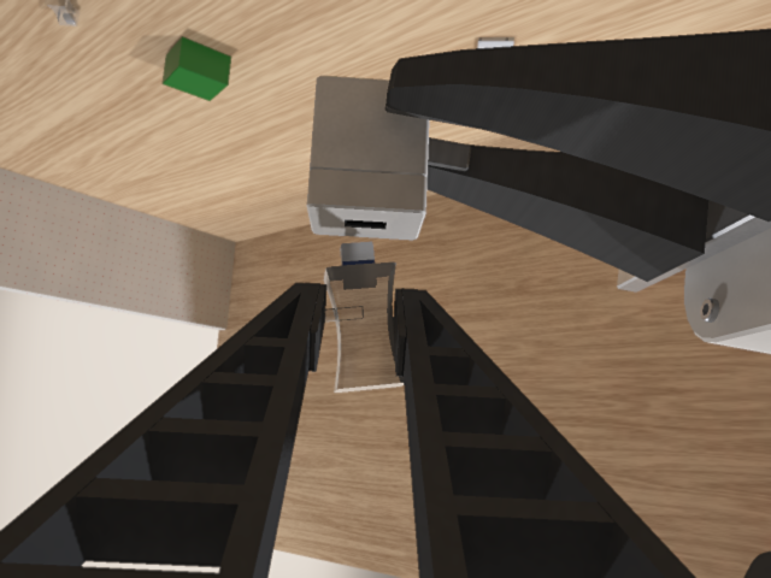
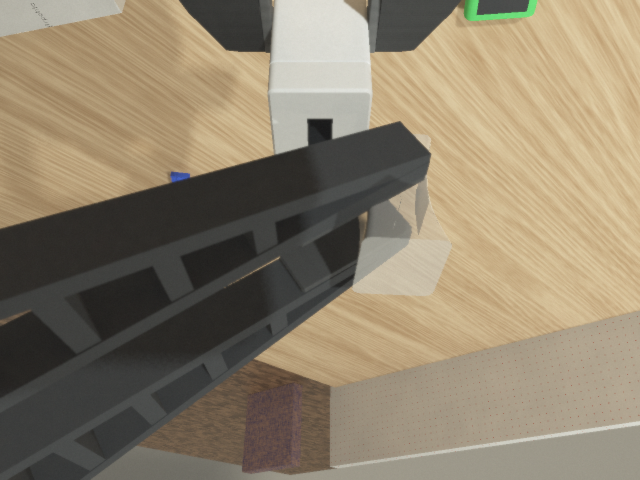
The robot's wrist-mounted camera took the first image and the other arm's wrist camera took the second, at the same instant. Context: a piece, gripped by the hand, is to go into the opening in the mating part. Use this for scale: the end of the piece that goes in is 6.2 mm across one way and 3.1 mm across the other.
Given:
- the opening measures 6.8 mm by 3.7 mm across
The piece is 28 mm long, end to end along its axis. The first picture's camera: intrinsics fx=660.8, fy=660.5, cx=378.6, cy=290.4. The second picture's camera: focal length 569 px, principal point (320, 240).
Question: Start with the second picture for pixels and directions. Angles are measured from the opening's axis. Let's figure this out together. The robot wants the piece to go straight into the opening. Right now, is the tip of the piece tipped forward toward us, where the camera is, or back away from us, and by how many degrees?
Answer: Back away from us, 8.8 degrees.
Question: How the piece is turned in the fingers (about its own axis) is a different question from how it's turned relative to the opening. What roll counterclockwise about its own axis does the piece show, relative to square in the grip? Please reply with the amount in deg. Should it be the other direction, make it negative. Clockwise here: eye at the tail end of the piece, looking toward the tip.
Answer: -4.7
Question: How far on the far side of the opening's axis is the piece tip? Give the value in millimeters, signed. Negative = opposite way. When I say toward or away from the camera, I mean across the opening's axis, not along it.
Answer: 2.4
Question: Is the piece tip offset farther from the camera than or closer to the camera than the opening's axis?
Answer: Farther
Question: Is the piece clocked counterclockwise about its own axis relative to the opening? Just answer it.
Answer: No
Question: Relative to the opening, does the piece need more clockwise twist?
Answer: No.
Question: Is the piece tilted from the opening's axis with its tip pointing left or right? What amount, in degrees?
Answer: 0.9° left
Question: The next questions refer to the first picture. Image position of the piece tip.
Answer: (356, 244)
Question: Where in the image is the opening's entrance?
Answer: (365, 224)
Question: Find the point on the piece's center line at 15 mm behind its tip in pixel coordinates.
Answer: (363, 320)
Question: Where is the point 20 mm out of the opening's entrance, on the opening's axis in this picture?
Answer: (359, 335)
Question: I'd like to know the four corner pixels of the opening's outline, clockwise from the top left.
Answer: (346, 220), (384, 222), (384, 228), (346, 226)
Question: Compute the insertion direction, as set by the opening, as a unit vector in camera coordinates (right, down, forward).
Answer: [0.05, -0.98, 0.20]
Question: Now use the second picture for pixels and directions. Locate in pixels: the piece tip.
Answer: (384, 142)
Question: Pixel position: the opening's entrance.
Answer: (319, 133)
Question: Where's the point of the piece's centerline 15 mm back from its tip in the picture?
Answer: (392, 204)
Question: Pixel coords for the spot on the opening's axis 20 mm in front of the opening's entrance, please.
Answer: (319, 230)
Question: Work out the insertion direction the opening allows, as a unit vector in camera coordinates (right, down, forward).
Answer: [0.00, -0.85, 0.52]
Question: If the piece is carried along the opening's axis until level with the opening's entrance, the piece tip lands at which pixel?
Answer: (384, 139)
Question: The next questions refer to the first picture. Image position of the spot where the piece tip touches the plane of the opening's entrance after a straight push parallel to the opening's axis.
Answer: (356, 241)
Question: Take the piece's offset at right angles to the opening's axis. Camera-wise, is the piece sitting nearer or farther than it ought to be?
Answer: farther
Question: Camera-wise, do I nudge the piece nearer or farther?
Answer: nearer
